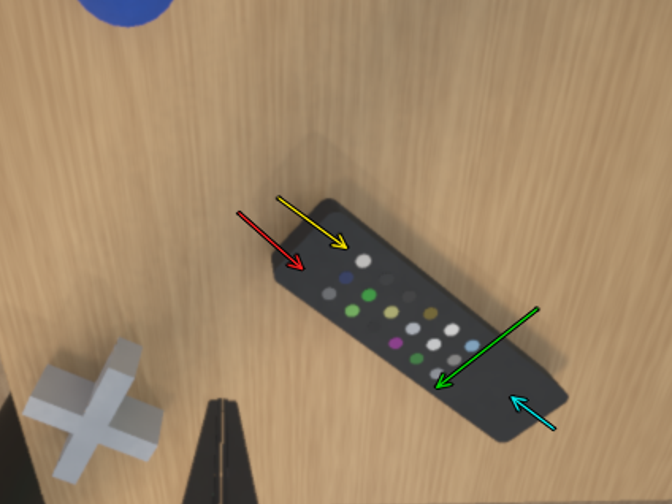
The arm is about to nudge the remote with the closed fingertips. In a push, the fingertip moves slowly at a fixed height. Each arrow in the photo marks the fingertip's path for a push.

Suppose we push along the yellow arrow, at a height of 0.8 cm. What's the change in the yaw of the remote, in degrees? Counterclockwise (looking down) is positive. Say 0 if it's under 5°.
0
